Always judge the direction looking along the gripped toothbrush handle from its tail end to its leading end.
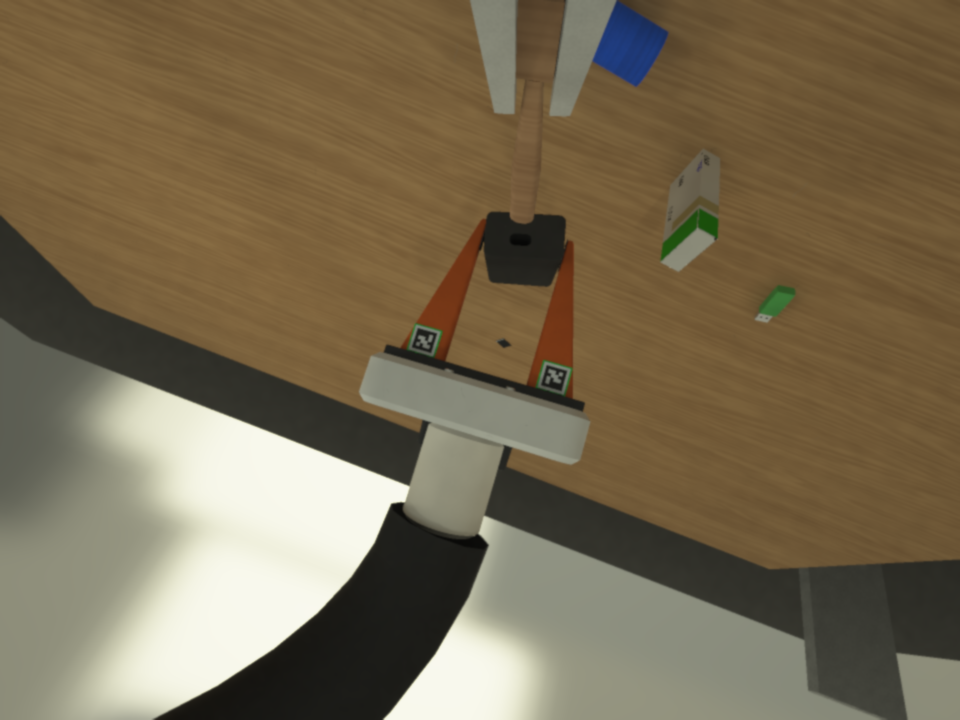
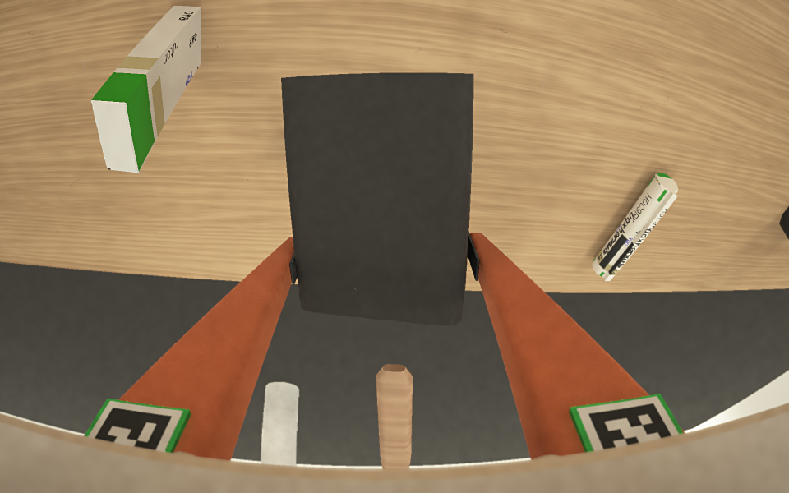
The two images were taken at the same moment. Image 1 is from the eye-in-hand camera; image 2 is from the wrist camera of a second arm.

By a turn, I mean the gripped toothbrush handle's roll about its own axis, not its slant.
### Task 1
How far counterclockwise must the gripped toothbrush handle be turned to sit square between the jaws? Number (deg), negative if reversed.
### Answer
6.4

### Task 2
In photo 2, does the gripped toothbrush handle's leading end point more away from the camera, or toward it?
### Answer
Toward
